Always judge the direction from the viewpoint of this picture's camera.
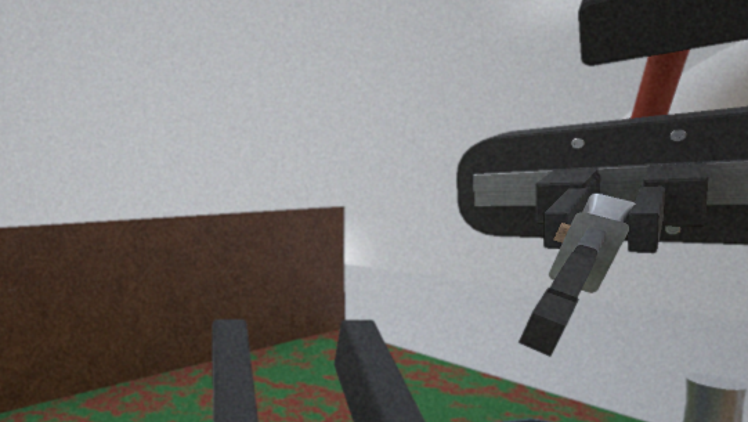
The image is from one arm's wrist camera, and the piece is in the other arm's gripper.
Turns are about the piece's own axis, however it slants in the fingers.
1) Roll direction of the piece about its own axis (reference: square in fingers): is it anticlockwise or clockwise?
clockwise
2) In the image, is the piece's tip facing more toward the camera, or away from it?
toward
